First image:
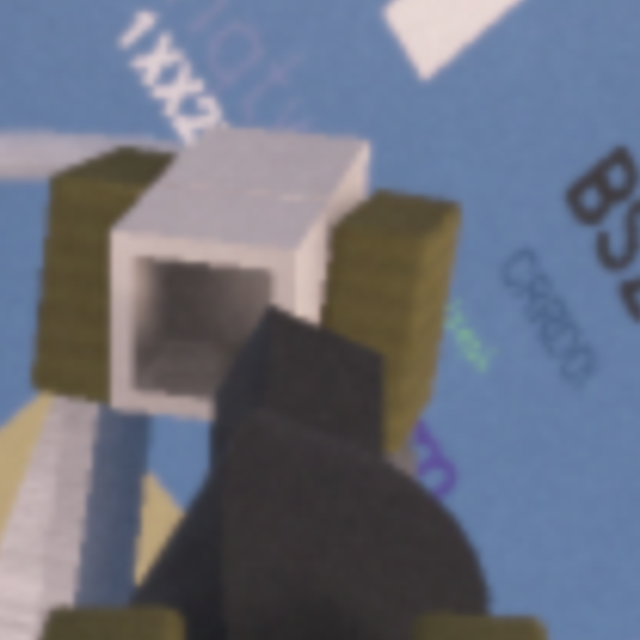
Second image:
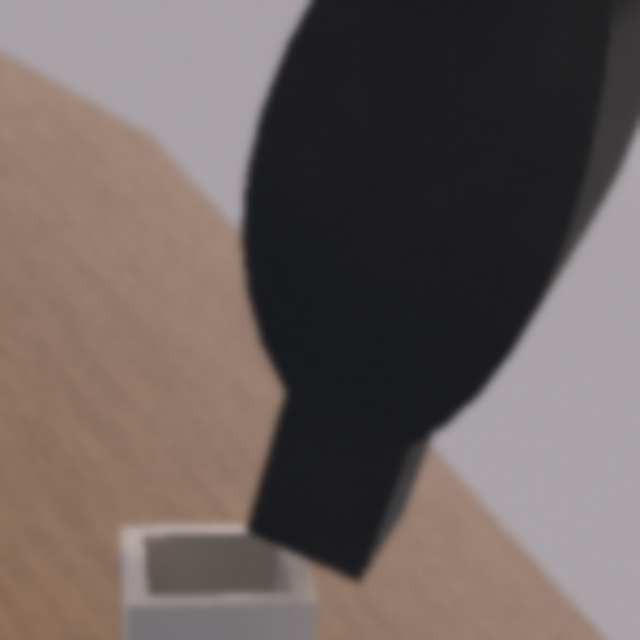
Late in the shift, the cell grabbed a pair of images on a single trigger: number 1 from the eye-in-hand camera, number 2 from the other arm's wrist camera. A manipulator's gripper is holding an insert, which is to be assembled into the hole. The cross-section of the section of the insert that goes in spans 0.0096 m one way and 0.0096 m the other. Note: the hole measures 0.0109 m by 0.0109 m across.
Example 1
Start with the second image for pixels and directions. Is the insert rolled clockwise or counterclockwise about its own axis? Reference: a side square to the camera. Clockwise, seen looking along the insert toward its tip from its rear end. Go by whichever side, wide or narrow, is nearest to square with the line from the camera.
Clockwise
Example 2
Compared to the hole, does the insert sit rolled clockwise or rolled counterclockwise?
Clockwise
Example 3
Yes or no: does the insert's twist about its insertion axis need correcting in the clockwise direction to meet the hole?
No
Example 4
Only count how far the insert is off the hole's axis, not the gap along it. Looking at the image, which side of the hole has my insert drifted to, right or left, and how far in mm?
Right, 8.3 mm
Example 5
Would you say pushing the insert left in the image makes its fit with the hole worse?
No
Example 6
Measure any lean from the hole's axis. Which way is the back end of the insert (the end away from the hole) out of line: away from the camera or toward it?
Toward it
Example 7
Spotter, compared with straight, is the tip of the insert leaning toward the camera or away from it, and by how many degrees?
Away from the camera, 16°
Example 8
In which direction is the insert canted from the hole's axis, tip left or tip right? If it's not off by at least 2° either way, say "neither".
Left
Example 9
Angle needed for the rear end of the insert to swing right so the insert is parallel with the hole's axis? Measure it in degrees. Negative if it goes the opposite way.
-12
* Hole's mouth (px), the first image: [200, 331]
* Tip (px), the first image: [297, 372]
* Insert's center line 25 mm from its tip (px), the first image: [292, 591]
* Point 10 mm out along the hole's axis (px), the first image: [171, 374]
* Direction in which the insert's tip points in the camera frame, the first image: [0.00, -0.72, 0.69]
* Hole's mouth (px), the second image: [215, 562]
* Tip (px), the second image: [324, 525]
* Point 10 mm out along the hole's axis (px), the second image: [216, 440]
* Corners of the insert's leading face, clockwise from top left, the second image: [293, 471], [398, 518], [357, 583], [248, 533]
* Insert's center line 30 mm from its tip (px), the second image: [445, 163]
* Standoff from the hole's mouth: 3.5 mm
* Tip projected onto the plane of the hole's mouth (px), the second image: [322, 567]
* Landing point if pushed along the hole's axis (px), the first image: [306, 357]
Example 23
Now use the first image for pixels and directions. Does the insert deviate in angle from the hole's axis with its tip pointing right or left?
Left
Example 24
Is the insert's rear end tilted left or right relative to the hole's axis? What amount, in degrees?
Right, 9°
